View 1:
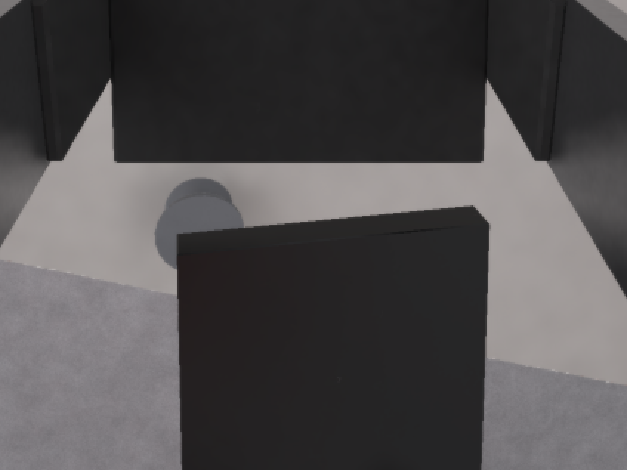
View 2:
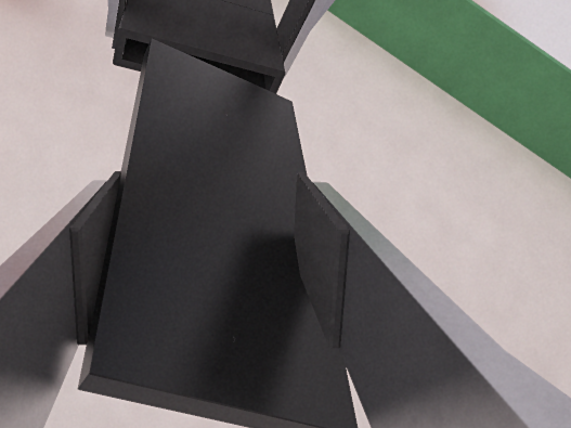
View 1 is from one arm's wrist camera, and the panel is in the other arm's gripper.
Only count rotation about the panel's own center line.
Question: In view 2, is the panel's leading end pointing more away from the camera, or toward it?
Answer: Away

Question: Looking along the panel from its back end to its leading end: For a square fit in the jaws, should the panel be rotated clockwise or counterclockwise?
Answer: Counterclockwise

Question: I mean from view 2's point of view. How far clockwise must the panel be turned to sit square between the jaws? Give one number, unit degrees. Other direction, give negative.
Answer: -26
